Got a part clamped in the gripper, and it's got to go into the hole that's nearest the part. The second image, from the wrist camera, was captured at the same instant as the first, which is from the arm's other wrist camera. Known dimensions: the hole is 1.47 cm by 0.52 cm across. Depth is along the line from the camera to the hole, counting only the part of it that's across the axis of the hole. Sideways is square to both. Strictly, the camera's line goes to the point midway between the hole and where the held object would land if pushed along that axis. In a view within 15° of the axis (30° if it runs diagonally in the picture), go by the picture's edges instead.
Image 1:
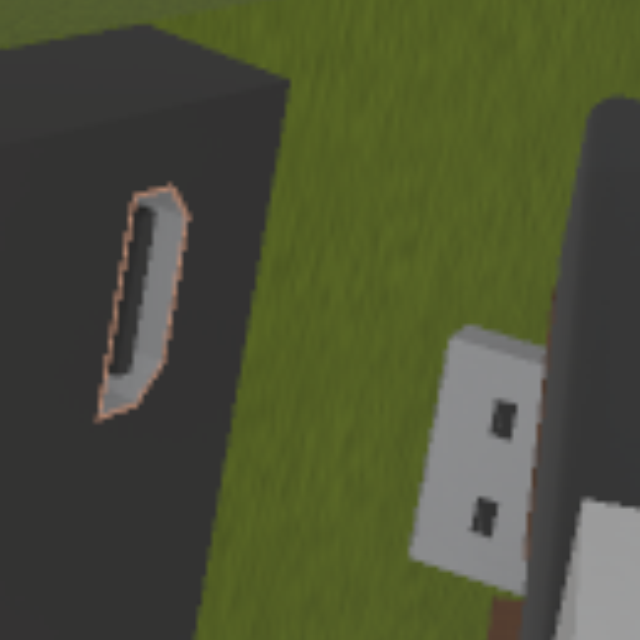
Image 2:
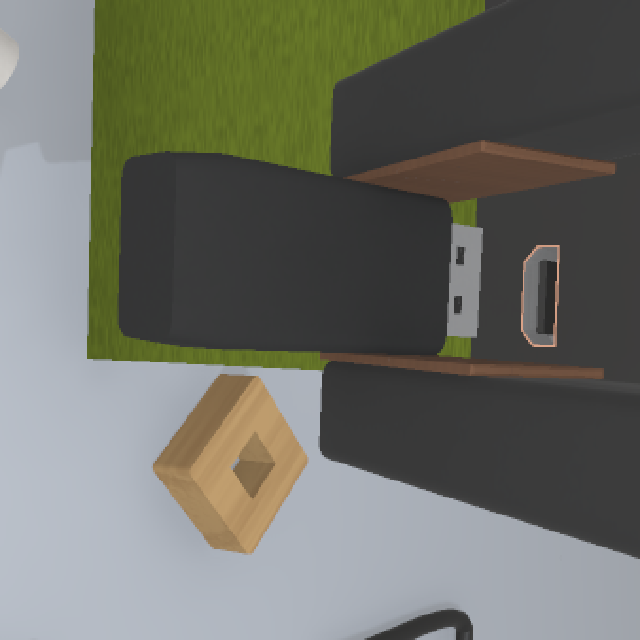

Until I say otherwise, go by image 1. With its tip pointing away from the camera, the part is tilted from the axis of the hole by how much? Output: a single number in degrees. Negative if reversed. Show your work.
If it were straight, the part would be seen about 62° from end-on
It's seen about 73° from end-on
Its back end leans 73 - 62 = 11° away from the camera, so its tip points toward the camera
=> -11
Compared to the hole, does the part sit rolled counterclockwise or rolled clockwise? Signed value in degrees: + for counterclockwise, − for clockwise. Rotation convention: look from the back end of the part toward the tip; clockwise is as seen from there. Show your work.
Across its tip, its midline runs from (421, 543) to (462, 325)
Matched to the hole, that would run from (422, 542) to (461, 326)
So it's rolled about 1° clockwise
=> -1
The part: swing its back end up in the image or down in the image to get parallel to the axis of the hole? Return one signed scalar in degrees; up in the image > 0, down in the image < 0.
-7
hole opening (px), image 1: (145, 298)
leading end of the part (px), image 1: (441, 435)
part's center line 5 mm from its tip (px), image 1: (518, 459)
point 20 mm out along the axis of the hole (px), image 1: (392, 412)
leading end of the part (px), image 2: (467, 283)
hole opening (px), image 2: (539, 296)
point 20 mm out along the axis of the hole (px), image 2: (480, 285)
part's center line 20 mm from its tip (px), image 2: (354, 270)
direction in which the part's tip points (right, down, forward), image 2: [0.66, -0.02, 0.75]
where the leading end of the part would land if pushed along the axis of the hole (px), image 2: (539, 296)
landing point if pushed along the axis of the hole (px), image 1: (145, 298)
